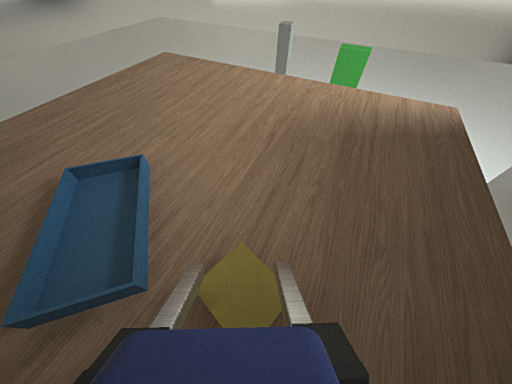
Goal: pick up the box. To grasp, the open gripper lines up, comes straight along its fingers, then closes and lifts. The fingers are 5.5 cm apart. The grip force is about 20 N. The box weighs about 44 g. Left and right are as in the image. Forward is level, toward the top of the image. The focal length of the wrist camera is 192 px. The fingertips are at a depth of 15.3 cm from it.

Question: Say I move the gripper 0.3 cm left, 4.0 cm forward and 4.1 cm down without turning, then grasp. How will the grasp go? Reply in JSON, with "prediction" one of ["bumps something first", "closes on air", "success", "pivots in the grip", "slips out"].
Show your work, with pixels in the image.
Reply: Open fingertips: [215, 243] and [265, 243]
Their height above the table: 4.0 cm
Way in: clear.
The fingers overlap it by 0.3 cm from their tips.
They meet a corner or a slope.
That's too steep for friction to hold.
Answer: {"prediction": "slips out"}

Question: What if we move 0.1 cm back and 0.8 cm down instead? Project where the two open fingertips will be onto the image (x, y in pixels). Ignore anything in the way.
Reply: [206, 274] and [273, 273]

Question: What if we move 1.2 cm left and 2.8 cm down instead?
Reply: [197, 278] and [257, 277]

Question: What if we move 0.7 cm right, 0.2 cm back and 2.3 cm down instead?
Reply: [217, 280] and [279, 279]

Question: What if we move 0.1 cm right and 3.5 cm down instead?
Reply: [213, 281] and [272, 280]

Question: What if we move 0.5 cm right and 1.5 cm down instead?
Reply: [214, 275] and [278, 274]

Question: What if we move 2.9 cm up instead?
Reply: [196, 257] and [277, 255]

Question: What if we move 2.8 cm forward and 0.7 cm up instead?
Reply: [208, 233] and [272, 232]

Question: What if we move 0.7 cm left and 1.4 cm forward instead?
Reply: [199, 252] and [264, 251]
